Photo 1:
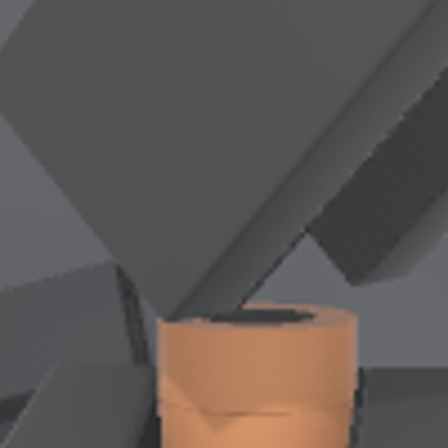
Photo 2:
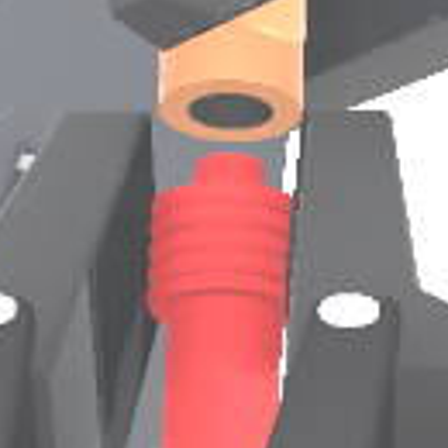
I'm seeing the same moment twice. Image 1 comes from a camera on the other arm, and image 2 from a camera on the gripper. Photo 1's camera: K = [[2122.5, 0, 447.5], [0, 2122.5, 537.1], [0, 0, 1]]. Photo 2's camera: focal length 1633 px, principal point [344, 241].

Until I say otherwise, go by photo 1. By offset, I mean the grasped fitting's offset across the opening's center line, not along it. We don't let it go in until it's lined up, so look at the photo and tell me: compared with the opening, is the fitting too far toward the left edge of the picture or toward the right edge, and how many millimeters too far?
Toward the left edge, 2.0 mm

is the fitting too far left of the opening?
yes

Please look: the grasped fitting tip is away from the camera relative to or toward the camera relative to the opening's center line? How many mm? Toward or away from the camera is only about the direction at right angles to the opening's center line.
Away, 1.4 mm

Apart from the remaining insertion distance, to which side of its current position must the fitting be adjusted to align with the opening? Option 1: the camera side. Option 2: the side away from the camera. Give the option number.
1

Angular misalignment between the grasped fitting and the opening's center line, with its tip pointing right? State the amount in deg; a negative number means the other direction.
0
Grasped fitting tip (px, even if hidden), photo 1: [231, 245]
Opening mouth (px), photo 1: [257, 316]
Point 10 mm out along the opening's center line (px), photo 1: [256, 188]
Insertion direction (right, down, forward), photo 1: [-0.01, 0.97, 0.24]
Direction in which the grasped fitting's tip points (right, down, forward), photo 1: [-0.01, 0.97, 0.24]
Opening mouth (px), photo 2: [230, 111]
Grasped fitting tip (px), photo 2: [230, 166]
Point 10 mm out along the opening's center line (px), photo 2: [227, 196]
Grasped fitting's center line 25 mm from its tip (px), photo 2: [222, 388]
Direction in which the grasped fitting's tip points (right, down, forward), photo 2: [0.00, -0.93, 0.36]
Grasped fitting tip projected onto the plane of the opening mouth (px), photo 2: [231, 121]
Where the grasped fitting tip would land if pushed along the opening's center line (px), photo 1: [232, 313]

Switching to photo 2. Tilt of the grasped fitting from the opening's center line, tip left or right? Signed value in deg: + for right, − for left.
0

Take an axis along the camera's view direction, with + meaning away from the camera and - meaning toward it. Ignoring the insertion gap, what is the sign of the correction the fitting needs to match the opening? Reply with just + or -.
-

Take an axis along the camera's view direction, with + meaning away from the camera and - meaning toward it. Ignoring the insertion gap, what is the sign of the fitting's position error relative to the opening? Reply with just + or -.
+
